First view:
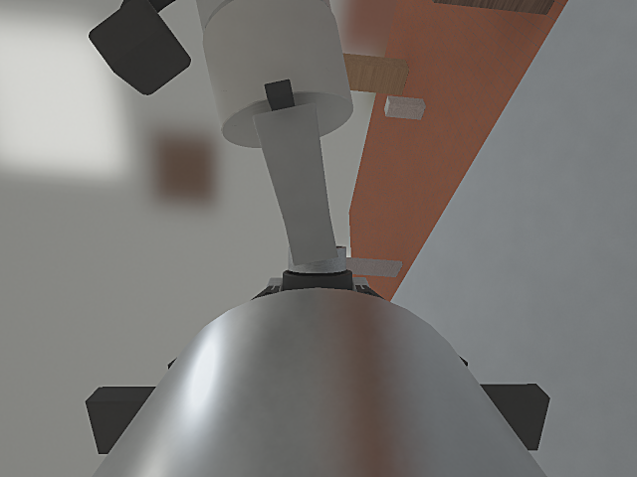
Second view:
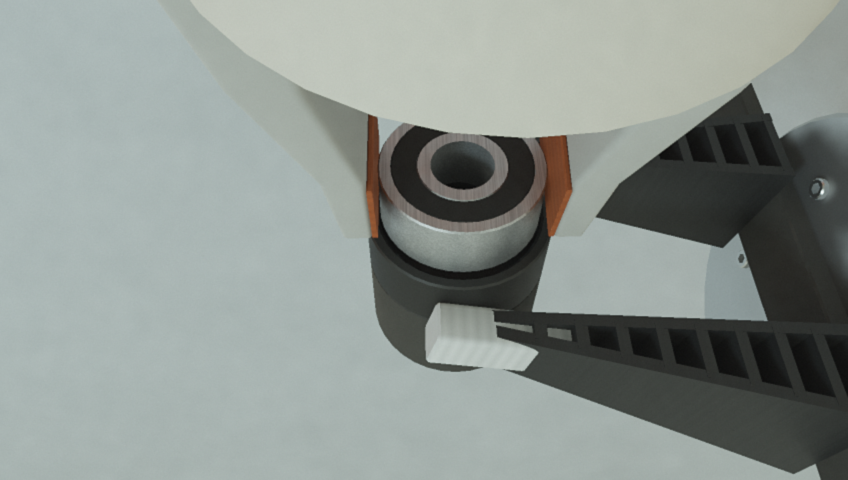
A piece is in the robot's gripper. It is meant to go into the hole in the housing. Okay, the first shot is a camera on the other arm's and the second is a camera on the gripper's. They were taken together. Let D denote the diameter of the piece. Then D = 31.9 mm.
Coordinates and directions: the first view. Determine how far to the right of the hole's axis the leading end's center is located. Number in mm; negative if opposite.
-0.1
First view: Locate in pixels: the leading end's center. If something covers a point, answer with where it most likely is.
[317, 268]
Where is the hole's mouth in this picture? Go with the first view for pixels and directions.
[317, 271]
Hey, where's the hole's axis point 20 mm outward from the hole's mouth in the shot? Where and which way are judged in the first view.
[317, 235]
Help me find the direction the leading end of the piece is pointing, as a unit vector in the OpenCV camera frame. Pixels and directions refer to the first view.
[0.00, 1.00, 0.03]
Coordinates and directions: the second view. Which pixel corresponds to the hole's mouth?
[459, 209]
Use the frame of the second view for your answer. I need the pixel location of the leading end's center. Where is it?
[459, 205]
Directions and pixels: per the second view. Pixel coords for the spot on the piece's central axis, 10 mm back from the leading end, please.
[462, 172]
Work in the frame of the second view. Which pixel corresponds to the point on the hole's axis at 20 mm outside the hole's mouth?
[464, 140]
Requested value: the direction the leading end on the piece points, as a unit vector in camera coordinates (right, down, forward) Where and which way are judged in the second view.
[0.00, 0.58, 0.81]
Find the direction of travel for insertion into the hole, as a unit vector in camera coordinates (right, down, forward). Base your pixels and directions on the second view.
[-0.01, 0.58, 0.81]
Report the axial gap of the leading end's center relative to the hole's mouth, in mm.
1.4
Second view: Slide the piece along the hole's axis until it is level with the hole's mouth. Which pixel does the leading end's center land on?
[459, 209]
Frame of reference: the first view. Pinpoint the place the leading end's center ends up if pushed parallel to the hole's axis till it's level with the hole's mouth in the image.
[317, 271]
